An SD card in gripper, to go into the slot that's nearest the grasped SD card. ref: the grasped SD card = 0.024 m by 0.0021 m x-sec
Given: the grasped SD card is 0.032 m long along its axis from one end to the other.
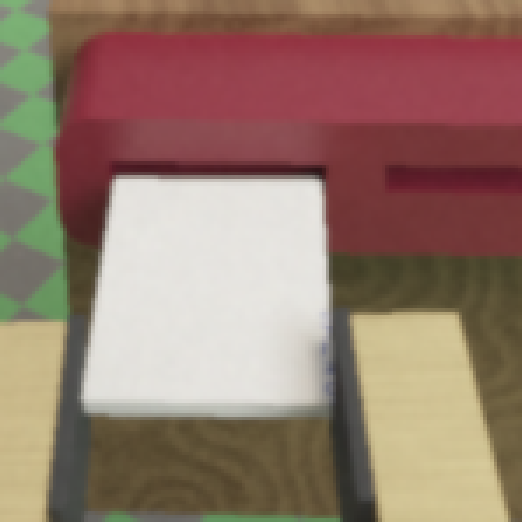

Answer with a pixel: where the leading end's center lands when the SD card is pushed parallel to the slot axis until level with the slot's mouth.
[218, 176]
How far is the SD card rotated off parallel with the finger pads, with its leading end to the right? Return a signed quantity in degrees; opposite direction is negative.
3
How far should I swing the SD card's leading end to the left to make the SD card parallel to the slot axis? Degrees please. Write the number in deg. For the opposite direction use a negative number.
0
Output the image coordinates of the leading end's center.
[217, 186]
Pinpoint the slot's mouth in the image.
[217, 176]
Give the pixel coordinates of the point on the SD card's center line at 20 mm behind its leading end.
[212, 314]
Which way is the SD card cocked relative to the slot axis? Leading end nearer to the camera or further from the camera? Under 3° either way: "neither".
neither
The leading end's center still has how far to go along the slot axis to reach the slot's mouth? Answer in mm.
1.8 mm
